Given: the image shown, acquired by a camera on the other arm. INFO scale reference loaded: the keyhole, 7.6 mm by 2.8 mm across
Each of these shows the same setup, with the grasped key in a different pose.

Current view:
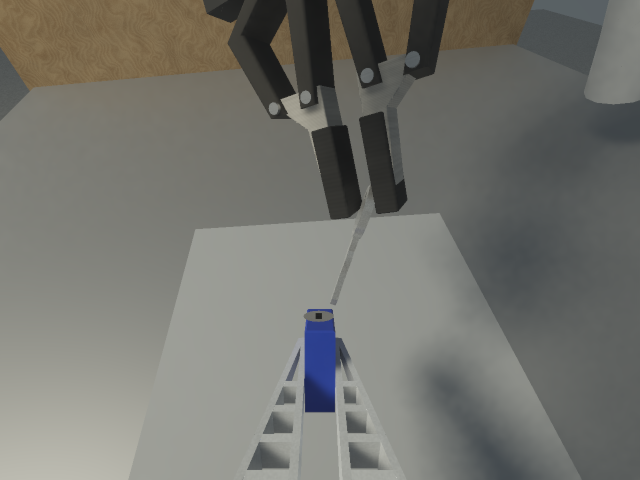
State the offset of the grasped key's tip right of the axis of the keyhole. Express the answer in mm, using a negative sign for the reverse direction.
6
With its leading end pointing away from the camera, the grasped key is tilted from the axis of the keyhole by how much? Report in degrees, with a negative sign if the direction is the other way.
-2
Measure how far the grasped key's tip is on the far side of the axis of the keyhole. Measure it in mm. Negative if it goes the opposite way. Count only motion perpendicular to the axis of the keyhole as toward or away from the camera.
-1

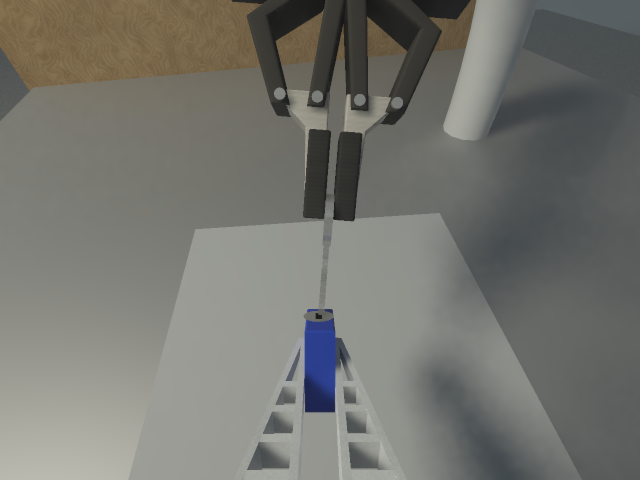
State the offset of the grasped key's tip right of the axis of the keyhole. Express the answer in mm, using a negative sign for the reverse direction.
1
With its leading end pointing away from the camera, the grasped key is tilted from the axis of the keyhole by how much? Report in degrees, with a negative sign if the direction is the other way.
-9
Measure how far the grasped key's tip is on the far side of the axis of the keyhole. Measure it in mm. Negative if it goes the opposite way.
1

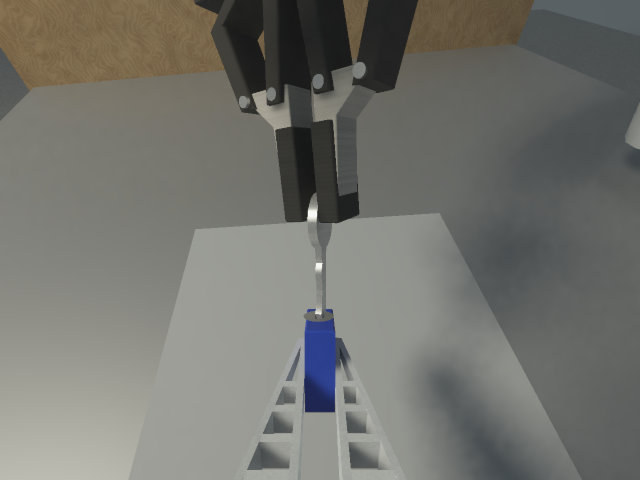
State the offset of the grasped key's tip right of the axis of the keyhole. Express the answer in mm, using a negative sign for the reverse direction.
1
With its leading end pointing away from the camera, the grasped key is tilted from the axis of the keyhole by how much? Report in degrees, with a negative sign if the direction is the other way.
1
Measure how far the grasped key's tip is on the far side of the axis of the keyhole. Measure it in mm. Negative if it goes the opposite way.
-3

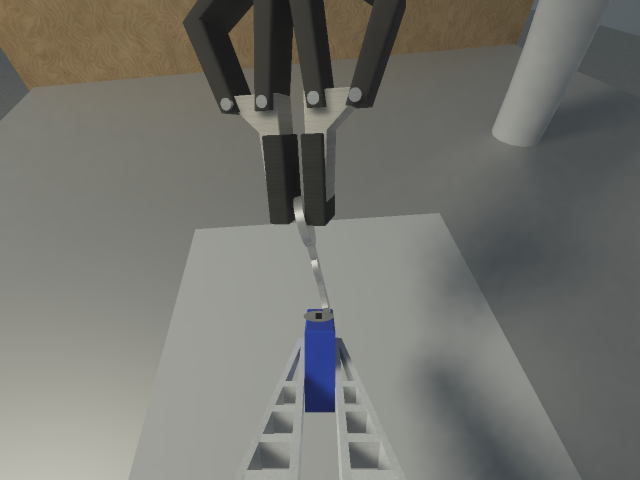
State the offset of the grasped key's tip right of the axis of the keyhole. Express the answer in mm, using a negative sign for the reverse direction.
4
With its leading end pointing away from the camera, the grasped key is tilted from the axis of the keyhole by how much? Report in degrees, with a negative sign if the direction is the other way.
-4
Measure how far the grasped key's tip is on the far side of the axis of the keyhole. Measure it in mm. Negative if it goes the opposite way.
4

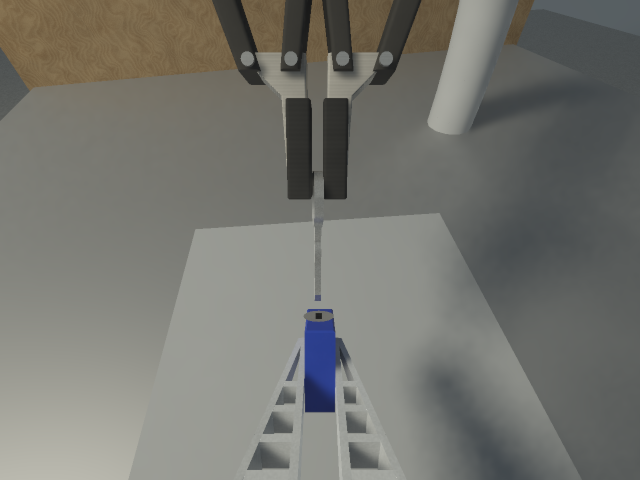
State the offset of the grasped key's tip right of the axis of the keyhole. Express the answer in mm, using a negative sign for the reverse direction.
0
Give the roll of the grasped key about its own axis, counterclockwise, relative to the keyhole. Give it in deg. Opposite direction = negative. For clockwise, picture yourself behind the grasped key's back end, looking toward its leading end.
4
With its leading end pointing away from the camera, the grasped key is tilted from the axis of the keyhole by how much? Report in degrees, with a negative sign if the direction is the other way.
-3
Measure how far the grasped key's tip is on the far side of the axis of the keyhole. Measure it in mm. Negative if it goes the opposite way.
-5

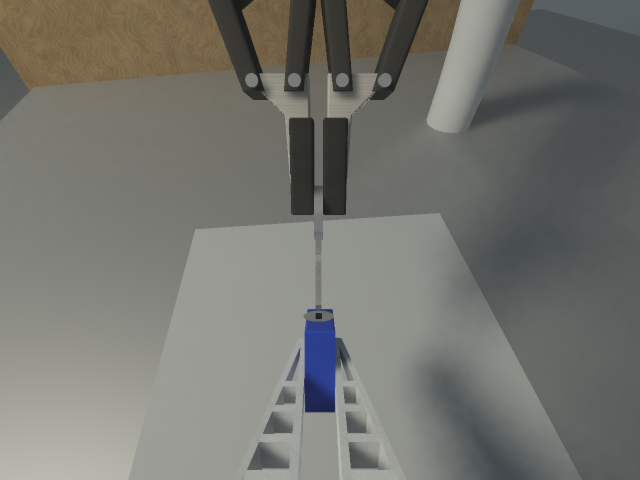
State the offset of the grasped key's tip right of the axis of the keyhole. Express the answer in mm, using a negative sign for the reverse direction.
0
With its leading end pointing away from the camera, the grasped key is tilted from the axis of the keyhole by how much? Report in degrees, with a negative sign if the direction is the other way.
0
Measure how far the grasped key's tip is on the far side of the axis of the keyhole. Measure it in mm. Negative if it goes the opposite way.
0

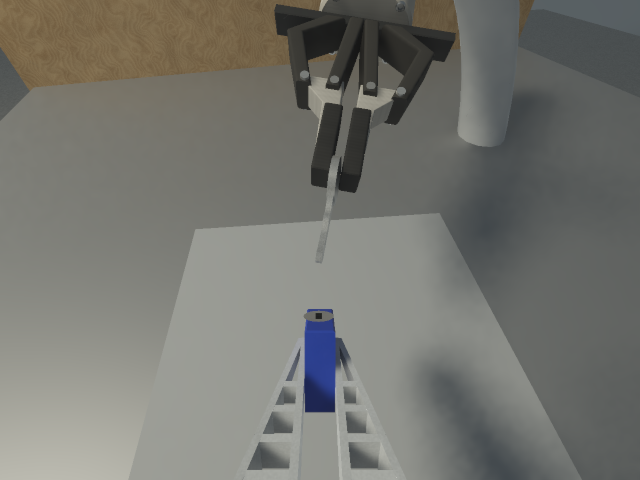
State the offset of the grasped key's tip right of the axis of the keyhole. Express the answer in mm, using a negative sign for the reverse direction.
0
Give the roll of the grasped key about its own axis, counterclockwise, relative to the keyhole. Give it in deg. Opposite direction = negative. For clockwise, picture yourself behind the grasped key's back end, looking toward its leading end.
-5
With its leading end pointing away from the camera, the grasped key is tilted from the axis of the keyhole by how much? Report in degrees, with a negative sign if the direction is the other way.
-32
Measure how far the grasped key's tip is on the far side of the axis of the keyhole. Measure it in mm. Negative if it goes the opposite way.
-4

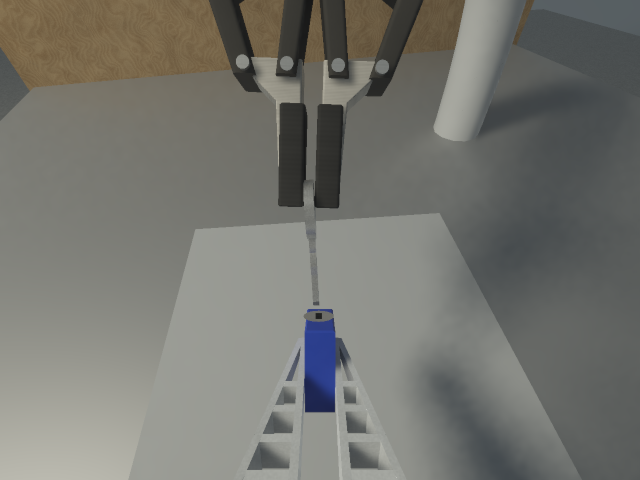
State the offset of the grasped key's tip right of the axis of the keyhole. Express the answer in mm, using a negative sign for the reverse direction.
-1
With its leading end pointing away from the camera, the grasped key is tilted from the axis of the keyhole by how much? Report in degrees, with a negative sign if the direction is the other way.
11
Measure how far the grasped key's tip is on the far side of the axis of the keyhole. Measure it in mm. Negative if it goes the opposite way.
-1
